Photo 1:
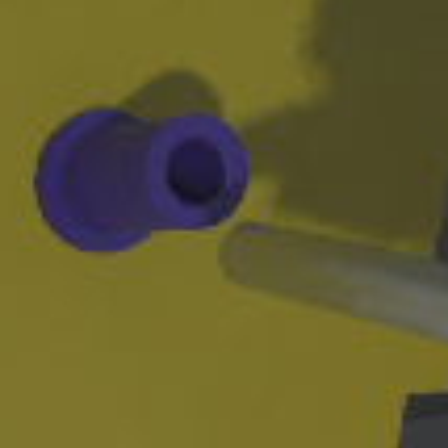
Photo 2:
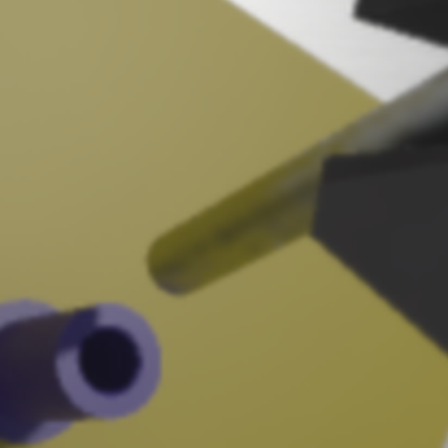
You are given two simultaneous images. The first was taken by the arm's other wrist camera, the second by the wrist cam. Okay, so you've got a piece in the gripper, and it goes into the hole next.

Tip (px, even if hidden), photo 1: (243, 252)
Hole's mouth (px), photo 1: (197, 171)
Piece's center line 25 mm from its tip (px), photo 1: (414, 294)
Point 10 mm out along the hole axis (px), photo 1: (251, 166)
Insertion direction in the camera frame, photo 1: [-0.34, -0.10, 0.94]
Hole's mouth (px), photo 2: (110, 360)
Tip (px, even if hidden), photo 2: (173, 265)
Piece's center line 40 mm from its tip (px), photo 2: (430, 126)
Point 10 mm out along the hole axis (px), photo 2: (159, 354)
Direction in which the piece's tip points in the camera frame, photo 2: [-0.27, 0.25, 0.93]
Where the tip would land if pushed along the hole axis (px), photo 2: (116, 278)
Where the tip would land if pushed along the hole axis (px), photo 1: (182, 253)

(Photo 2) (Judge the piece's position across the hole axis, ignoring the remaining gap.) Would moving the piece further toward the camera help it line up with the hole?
Yes

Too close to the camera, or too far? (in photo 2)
Too far.

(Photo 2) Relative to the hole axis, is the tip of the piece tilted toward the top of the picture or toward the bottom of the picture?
Down

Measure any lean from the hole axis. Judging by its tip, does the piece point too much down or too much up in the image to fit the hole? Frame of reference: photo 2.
down

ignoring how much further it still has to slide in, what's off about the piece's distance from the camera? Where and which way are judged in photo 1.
it's too close

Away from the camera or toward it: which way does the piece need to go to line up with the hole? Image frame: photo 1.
away

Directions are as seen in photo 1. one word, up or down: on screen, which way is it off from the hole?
down

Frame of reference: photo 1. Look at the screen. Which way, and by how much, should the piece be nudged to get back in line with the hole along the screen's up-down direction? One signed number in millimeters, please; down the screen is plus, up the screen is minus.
-7.4 mm
